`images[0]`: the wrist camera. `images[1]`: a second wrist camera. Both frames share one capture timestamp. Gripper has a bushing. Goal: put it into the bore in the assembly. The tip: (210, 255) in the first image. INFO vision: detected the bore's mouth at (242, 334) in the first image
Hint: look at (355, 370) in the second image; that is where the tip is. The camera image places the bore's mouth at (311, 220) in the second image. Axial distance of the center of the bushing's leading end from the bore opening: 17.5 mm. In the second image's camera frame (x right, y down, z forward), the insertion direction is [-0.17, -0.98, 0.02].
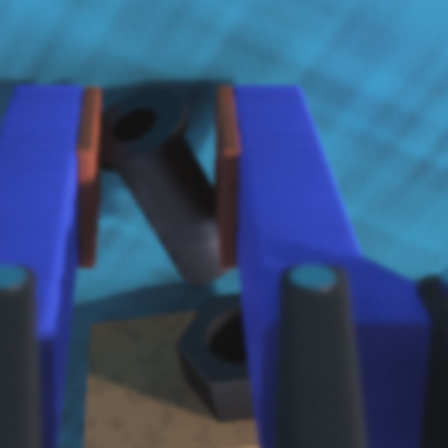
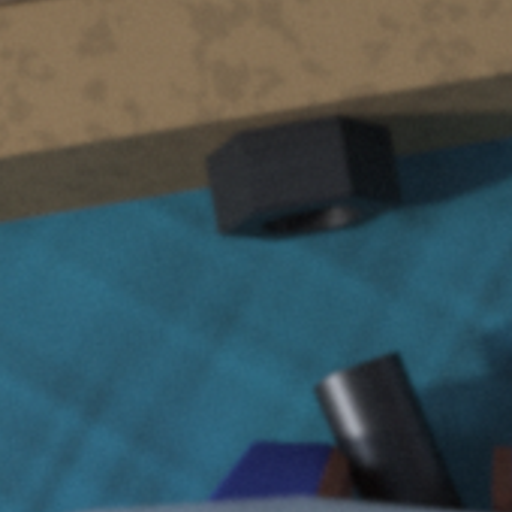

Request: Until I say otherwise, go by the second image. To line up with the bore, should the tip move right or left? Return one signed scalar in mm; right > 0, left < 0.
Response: -2.1
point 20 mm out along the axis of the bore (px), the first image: (222, 243)
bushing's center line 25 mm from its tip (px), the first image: (139, 134)
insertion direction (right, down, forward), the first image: [0.19, 0.77, 0.61]
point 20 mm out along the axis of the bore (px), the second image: (340, 394)
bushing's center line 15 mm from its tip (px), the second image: (407, 492)
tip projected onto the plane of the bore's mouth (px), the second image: (329, 217)
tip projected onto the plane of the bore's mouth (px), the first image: (228, 334)
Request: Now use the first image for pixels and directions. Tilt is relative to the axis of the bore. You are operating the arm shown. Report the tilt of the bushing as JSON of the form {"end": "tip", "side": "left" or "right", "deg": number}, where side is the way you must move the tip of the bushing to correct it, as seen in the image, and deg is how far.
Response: {"end": "tip", "side": "left", "deg": 12.8}
